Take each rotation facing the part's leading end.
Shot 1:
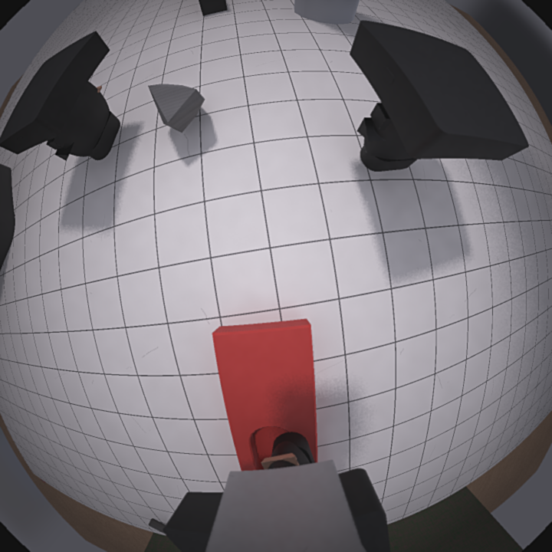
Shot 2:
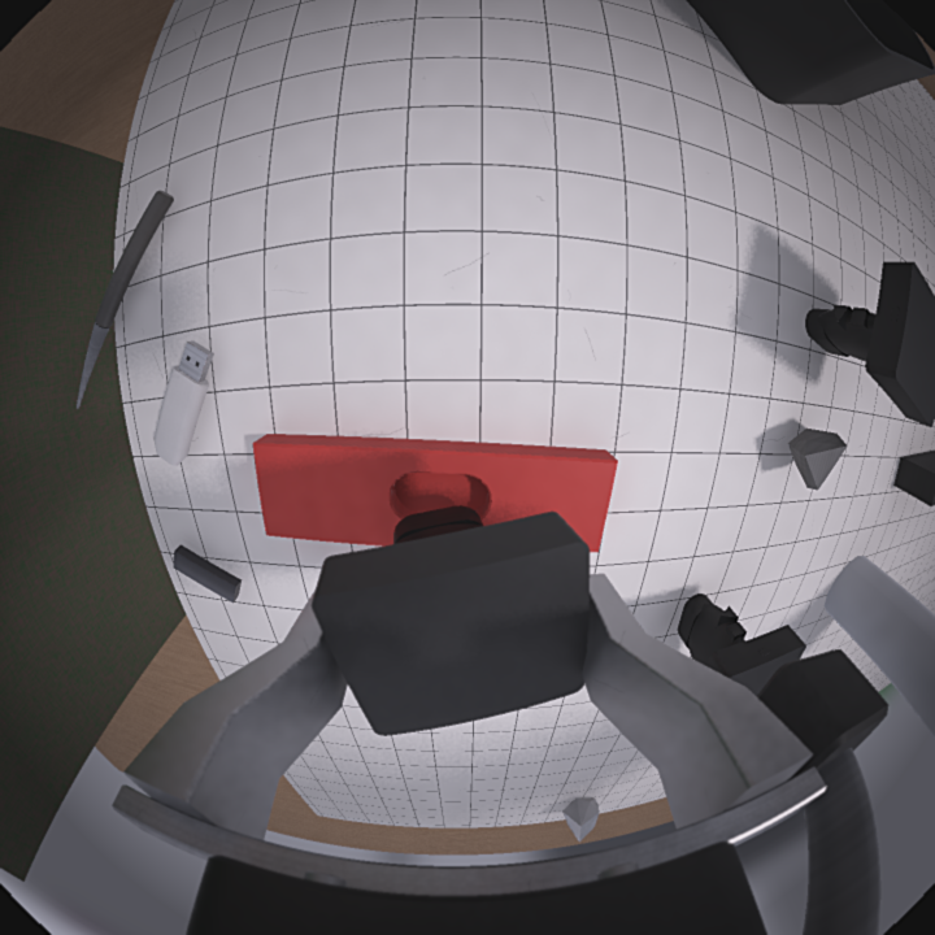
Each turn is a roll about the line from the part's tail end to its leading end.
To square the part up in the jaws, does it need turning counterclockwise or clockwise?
Counterclockwise
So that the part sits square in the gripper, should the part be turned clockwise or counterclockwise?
Counterclockwise
